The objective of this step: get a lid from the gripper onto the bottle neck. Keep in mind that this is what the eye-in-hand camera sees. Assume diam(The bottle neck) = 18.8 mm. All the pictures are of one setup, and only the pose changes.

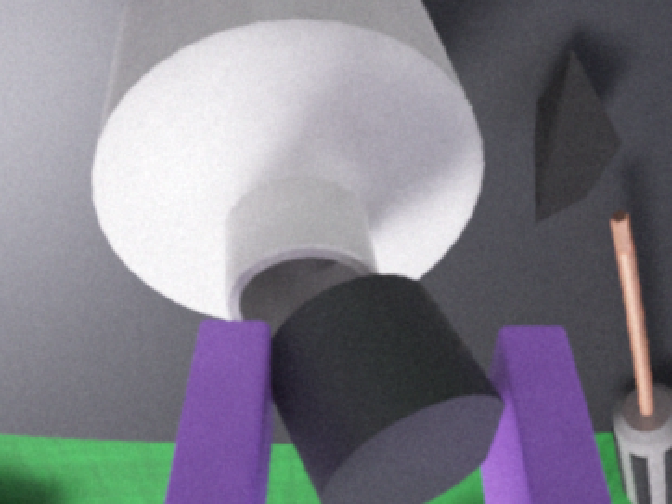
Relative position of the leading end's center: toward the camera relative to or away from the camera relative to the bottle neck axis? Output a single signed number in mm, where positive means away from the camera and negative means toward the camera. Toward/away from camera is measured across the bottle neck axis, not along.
2.9

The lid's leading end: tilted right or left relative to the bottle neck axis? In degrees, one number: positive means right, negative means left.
-17

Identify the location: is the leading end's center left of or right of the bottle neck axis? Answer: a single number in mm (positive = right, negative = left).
4.5
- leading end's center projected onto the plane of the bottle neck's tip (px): (344,313)

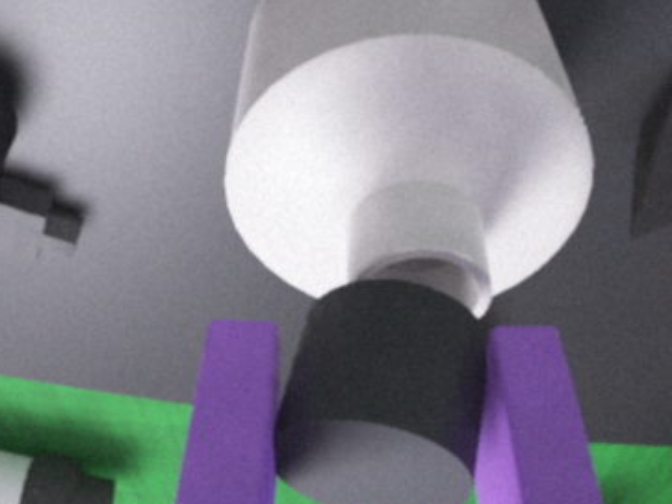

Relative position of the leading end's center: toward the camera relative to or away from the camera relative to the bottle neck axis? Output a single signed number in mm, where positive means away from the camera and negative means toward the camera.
-3.1

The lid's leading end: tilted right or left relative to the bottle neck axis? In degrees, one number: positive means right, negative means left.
11

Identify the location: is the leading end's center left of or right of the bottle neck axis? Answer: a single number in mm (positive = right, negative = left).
-3.0
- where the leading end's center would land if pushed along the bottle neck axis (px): (394,284)

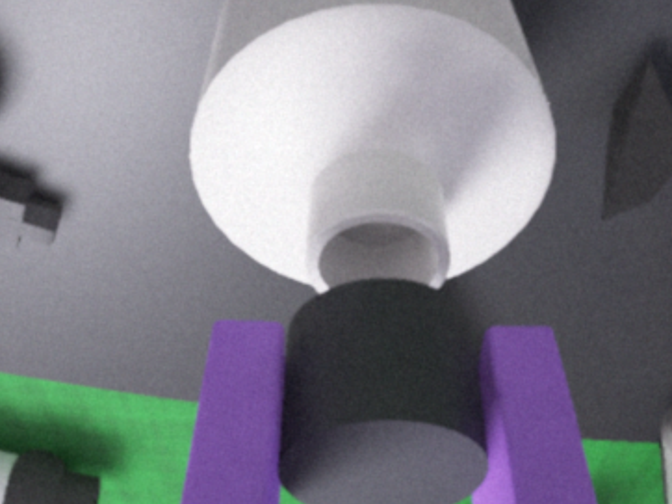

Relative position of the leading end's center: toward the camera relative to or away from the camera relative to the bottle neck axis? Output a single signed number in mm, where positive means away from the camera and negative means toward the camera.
0.0

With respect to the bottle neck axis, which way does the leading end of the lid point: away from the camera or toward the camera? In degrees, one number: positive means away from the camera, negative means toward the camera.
0

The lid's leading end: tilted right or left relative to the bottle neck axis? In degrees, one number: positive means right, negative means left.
0

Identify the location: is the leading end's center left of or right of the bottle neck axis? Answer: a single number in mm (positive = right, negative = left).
0.0
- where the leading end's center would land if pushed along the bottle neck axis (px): (378,265)

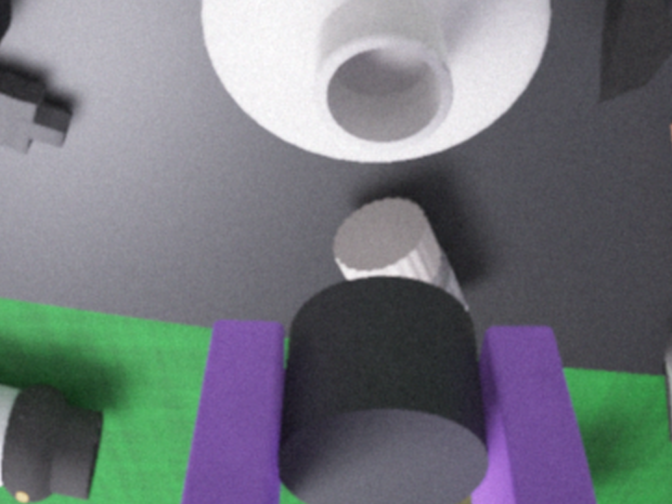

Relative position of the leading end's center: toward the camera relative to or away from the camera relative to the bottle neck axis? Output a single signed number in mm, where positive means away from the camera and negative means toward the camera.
13.9

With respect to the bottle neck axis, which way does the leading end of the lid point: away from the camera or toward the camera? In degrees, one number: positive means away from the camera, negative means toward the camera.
3

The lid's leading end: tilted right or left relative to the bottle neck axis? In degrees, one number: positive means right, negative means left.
1

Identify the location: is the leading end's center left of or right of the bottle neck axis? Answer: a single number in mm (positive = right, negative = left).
-1.8
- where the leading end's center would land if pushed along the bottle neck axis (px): (375,178)

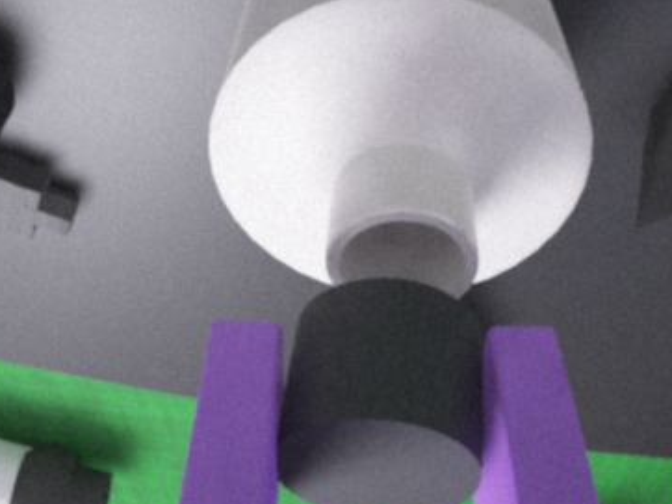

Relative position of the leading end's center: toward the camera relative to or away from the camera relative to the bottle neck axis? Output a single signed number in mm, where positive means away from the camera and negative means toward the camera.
3.9

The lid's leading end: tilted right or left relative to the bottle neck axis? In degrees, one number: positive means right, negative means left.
3

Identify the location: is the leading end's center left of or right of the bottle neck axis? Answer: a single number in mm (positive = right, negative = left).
-1.4
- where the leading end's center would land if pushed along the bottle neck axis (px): (390,289)

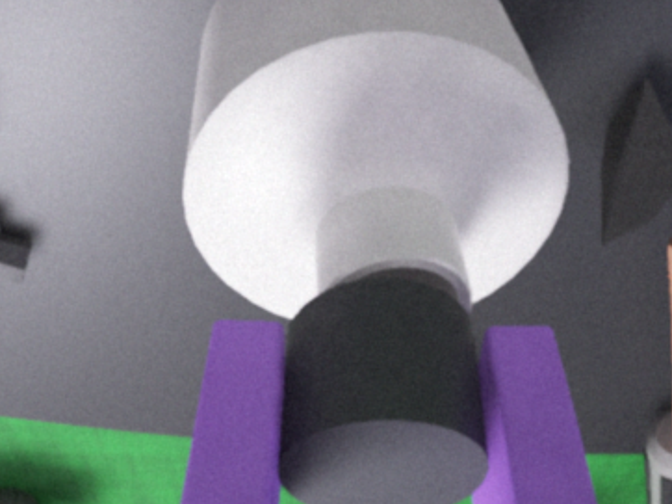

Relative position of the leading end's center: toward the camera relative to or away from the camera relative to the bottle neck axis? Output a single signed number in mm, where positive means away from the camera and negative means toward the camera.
0.4

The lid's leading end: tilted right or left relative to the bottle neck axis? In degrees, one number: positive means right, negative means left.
4

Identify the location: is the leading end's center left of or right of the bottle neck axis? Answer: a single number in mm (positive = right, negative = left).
-2.3
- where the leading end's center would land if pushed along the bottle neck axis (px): (377,316)

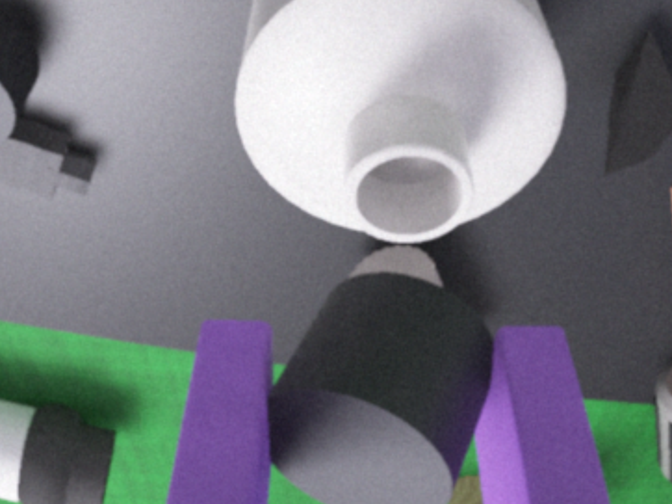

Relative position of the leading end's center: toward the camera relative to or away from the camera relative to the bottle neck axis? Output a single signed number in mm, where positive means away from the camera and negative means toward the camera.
-1.7

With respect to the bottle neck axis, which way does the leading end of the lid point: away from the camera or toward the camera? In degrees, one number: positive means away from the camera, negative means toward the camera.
8

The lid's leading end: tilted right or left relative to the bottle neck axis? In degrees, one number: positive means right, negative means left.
20

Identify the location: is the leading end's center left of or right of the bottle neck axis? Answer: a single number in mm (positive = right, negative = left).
-1.3
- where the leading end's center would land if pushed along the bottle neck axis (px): (399,189)

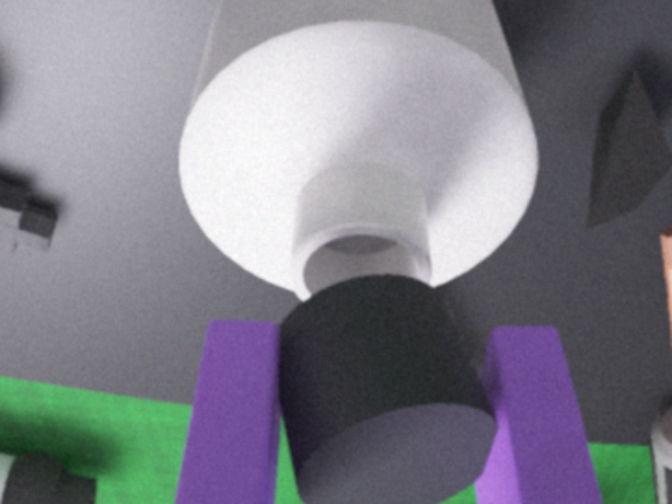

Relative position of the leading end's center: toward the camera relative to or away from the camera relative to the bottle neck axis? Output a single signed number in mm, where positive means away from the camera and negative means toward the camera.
-2.6

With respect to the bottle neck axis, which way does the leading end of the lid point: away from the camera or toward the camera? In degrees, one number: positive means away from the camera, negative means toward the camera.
3

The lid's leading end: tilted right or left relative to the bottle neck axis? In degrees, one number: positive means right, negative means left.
-13

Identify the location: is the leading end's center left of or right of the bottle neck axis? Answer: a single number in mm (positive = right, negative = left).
0.1
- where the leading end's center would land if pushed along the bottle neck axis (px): (361,262)
